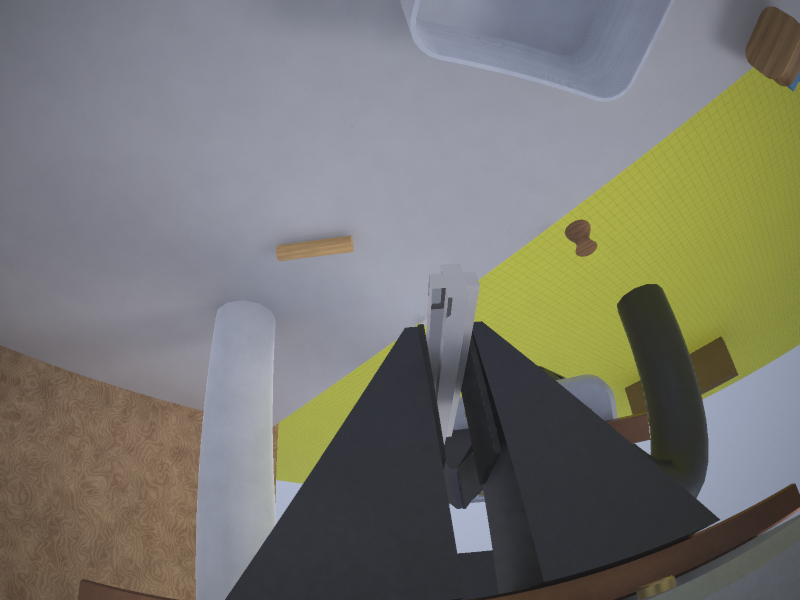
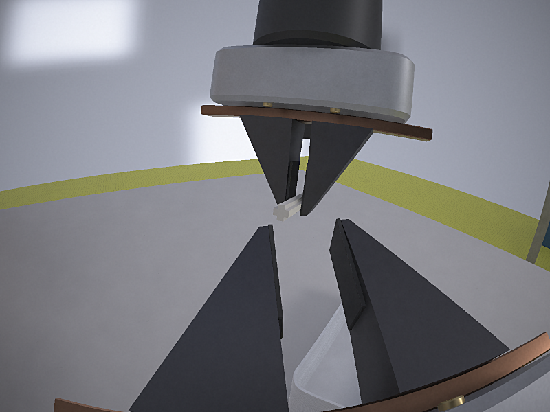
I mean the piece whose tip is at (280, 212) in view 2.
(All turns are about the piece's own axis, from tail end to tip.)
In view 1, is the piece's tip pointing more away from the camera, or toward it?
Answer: away
